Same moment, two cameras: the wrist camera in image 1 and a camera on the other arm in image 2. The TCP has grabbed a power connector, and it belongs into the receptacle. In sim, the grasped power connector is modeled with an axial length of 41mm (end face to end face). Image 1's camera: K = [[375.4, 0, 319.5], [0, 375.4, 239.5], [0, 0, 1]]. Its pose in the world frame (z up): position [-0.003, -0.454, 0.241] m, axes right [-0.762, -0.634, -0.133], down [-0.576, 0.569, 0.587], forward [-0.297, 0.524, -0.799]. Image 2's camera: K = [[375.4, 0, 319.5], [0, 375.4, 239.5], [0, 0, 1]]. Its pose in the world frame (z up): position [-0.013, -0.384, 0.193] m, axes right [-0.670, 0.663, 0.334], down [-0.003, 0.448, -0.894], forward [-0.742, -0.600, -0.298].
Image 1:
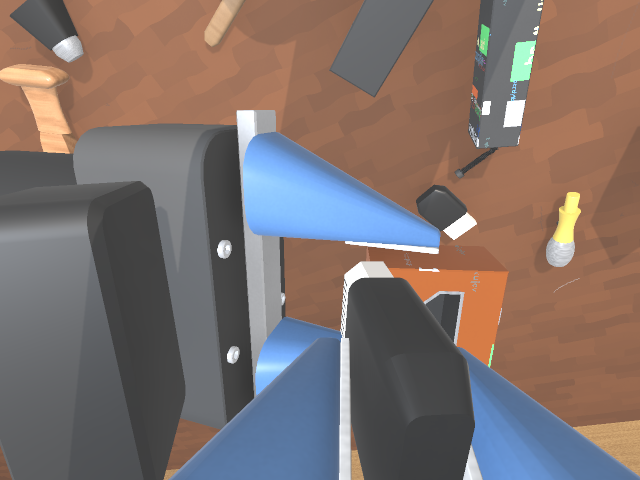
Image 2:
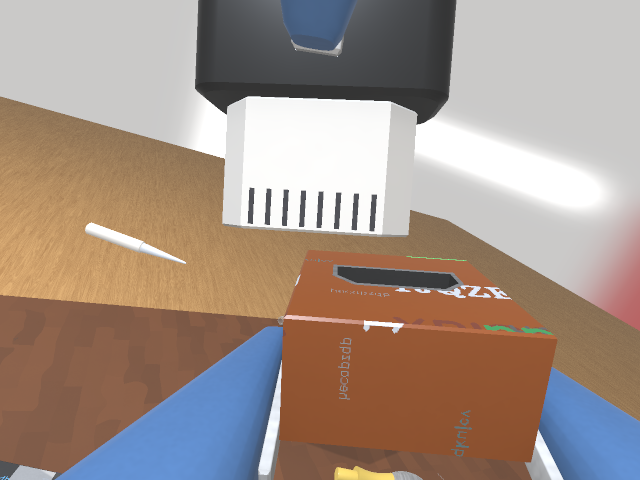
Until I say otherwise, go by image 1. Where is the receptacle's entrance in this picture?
(439, 328)

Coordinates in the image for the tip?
(360, 302)

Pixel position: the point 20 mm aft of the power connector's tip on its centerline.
(384, 359)

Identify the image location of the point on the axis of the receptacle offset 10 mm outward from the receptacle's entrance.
(449, 352)

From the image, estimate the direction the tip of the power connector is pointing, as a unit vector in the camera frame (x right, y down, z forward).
[-0.10, -0.33, 0.94]

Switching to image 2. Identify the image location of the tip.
(314, 231)

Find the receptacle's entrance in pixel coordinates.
(396, 277)

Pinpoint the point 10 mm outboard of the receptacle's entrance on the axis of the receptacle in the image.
(403, 218)

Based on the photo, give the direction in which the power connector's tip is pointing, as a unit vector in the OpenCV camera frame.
[-0.06, 1.00, 0.06]

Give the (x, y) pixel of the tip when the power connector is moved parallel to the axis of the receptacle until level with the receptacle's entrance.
(308, 328)

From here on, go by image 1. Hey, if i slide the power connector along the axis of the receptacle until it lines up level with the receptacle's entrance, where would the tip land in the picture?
(358, 280)

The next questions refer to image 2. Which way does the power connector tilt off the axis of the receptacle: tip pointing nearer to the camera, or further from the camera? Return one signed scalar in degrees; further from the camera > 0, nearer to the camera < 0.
-9.4

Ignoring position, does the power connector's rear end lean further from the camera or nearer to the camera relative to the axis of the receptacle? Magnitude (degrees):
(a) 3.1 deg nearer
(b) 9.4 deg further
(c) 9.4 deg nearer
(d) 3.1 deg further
b

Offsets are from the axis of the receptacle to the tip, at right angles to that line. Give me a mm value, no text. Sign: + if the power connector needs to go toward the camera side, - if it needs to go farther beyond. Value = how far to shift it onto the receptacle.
-22.1

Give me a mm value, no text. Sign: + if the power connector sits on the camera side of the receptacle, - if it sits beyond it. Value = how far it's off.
22.1

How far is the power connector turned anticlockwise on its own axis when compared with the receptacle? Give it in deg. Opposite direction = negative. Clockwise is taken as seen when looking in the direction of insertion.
-2.0

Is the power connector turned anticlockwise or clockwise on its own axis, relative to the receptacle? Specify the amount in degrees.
clockwise, 2.0 deg

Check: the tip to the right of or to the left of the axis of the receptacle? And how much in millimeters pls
left, 11.2 mm

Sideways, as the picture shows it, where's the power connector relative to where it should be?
Too far left
